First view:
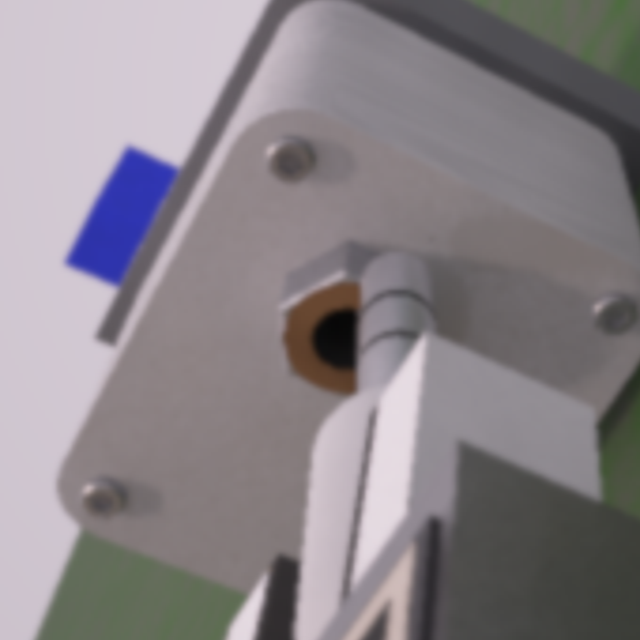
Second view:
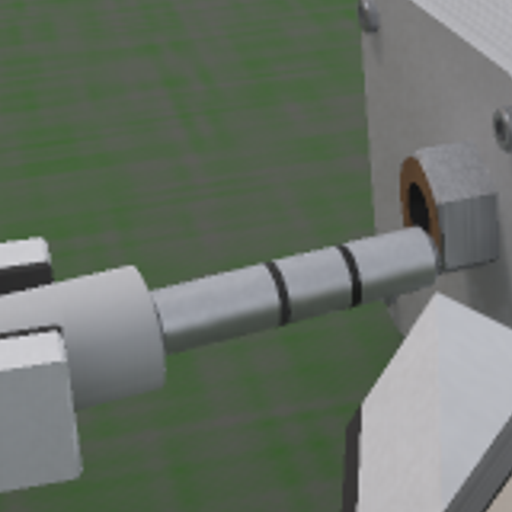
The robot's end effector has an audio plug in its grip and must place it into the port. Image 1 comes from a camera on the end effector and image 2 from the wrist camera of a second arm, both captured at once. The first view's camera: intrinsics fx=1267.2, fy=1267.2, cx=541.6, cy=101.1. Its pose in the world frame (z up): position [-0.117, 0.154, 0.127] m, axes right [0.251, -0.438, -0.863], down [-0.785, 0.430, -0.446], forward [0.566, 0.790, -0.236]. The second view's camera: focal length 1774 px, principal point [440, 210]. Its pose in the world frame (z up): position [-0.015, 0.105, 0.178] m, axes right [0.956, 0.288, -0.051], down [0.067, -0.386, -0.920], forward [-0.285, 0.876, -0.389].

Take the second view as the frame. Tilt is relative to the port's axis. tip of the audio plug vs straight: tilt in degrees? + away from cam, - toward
+5°
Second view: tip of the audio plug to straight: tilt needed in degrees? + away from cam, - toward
-5°
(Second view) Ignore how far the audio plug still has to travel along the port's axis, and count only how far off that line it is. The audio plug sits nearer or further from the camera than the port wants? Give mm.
Nearer, 8 mm.
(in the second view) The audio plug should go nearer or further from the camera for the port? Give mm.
Further, 8 mm.
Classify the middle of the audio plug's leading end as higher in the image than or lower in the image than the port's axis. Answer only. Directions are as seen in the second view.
lower
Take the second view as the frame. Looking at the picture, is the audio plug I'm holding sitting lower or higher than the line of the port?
lower
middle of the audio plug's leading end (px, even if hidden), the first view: [396, 279]
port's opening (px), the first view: [348, 339]
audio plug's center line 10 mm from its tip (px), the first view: [397, 328]
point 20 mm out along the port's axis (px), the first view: [328, 473]
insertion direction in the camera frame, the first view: [-0.06, -0.37, 0.93]
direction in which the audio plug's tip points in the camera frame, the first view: [-0.12, -0.29, 0.95]
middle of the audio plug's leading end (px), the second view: [430, 254]
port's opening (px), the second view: [419, 214]
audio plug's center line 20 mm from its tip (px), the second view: [244, 301]
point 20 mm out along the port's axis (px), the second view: [235, 250]
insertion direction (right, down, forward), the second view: [0.94, -0.18, 0.30]
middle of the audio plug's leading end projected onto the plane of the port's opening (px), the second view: [449, 250]
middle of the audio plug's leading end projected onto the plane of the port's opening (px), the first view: [397, 268]
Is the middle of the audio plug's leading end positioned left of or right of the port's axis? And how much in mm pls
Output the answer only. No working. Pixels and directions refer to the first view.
4 mm right
